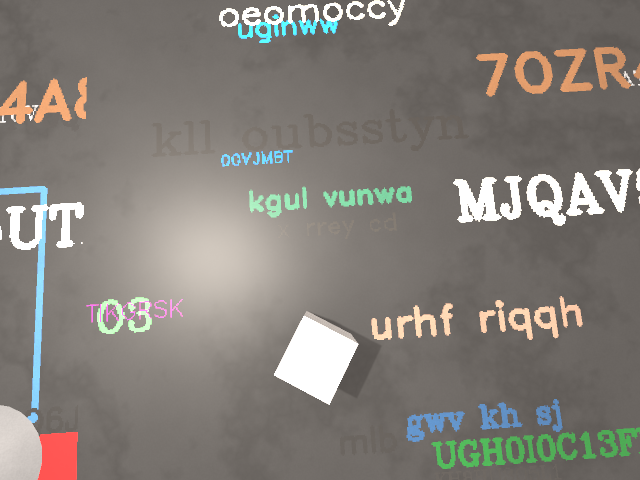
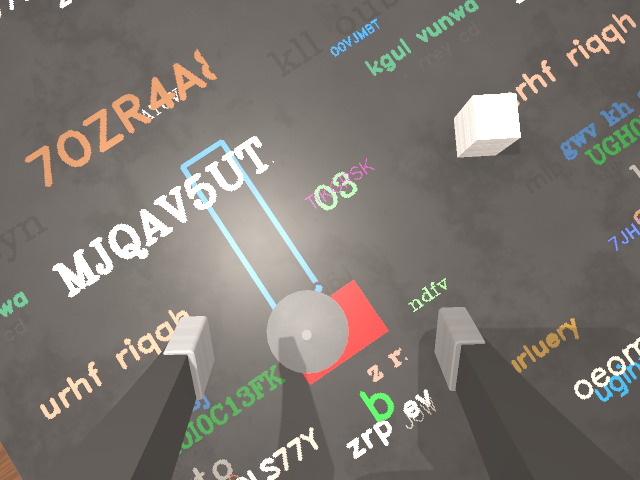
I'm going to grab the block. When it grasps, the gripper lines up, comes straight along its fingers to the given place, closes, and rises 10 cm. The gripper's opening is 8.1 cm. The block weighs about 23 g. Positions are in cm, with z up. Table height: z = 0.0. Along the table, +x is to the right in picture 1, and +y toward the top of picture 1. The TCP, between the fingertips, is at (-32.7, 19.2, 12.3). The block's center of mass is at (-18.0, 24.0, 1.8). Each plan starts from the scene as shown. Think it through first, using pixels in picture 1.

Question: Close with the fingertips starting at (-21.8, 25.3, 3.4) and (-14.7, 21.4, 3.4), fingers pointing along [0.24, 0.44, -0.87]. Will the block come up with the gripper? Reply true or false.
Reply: Open fingertips: (226, 327) and (395, 422)
Their height above the table: 3.4 cm
Way in: clear.
The fingers overlap it by 0.5 cm from their tips.
Width at the pads: 2.5 cm
Once gripped, the pads press on it head-on.
Weight: about 23 g
Center of mass: (316, 352)
The pads can hold that.
Answer: true

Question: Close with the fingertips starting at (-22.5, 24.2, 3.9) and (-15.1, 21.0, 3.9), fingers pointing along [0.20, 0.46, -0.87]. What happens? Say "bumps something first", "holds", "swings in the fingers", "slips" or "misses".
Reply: Open fingertips: (205, 355) and (388, 439)
Their height above the table: 3.9 cm
Way in: clear.
Between the pads: nothing. They close 0.3 cm short of it.
Answer: misses

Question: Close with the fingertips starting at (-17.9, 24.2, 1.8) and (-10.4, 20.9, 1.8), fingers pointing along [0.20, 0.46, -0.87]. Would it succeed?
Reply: Open fingertips: (319, 348) and (481, 422)
Their height above the table: 1.8 cm
Way in: a finger hits the block at (303, 389).
Answer: No.

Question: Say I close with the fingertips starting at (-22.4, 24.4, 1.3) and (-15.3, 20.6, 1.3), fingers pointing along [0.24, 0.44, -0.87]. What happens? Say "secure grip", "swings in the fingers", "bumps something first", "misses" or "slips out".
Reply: Open fingertips: (225, 342) and (374, 426)
Their height above the table: 1.3 cm
Way in: clear.
The fingers overlap it by 0.8 cm from their tips.
Width at the pads: 2.5 cm
Once gripped, the pads press on it head-on.
Weight: about 23 g
Center of mass: (316, 352)
The pads can hold that.
Answer: secure grip

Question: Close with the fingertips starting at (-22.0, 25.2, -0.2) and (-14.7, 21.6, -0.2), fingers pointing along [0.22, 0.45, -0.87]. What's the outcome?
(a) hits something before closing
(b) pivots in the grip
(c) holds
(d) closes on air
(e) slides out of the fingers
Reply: Open fingertips: (239, 323) and (379, 393)
Their height above the table: -0.2 cm
Way in: a finger hits the table at (213, 338).
Answer: a

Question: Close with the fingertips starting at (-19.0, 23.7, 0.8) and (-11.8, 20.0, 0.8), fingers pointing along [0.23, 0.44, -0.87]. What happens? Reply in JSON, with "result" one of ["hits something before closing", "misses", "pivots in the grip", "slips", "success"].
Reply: Open fingertips: (296, 355) and (446, 435)
Their height above the table: 0.8 cm
Way in: a finger hits the block at (274, 374).
Answer: {"result": "hits something before closing"}
